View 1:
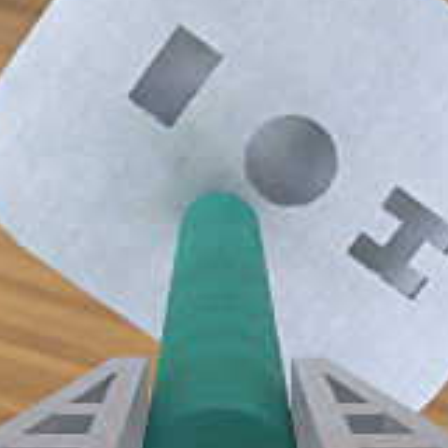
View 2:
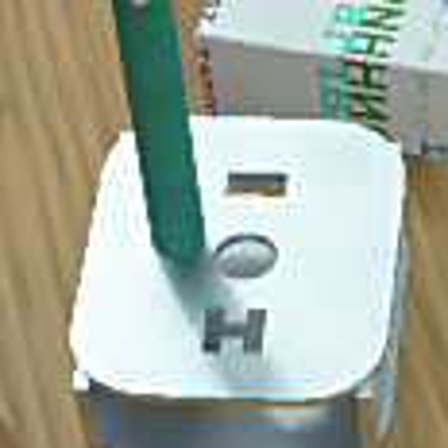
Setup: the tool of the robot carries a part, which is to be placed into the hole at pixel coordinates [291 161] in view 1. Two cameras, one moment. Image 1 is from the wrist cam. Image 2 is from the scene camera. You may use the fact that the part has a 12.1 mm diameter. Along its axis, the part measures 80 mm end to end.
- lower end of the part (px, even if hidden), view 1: (219, 230)
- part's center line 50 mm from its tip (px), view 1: (219, 340)
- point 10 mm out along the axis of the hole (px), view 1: (295, 173)
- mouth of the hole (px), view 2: (245, 256)
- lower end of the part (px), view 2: (179, 241)
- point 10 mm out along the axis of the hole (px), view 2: (241, 221)
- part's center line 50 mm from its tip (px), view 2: (150, 54)
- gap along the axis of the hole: 1.1 mm
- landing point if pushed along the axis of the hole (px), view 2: (179, 245)
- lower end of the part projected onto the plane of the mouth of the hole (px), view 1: (219, 228)
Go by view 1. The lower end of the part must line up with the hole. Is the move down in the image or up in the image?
up
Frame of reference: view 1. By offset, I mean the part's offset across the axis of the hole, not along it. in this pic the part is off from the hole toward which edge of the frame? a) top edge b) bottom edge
b
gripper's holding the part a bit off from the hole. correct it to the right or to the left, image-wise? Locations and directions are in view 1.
to the right
